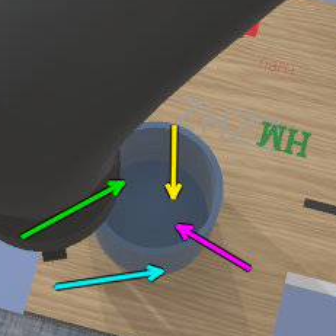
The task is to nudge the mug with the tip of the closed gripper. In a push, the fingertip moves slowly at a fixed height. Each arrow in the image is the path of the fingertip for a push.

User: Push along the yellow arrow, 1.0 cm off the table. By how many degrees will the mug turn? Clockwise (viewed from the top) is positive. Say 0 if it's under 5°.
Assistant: 34
